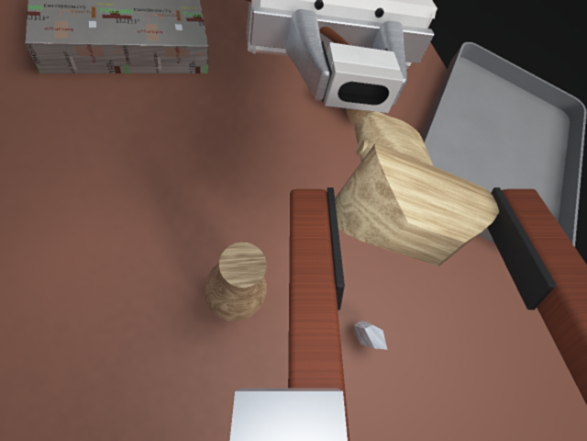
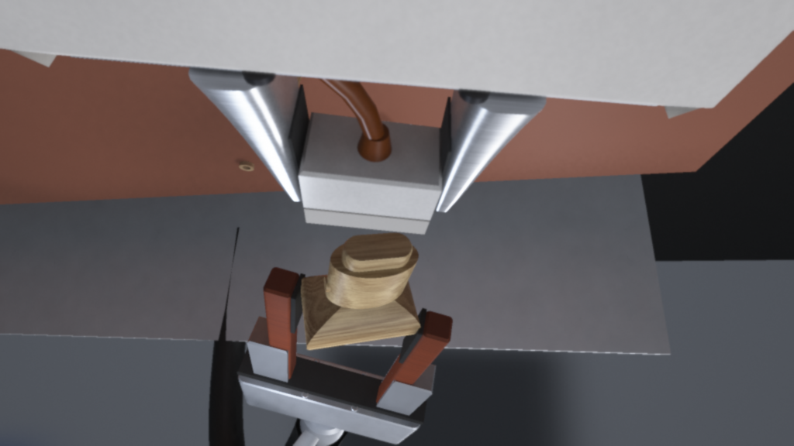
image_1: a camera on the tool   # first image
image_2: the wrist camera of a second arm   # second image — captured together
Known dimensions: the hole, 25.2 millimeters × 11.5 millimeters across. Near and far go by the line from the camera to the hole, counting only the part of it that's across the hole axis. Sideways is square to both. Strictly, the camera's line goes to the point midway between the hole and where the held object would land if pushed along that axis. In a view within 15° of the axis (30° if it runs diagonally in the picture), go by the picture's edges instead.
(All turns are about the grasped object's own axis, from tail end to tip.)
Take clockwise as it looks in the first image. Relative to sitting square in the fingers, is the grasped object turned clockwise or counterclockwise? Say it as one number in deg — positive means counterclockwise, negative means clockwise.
-25

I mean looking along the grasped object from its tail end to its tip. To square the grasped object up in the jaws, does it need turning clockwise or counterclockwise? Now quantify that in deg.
counterclockwise, 25°

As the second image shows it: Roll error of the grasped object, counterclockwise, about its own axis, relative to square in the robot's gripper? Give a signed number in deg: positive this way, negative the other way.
+25

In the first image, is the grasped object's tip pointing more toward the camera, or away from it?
away

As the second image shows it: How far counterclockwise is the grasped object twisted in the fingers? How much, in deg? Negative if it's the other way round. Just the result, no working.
+25
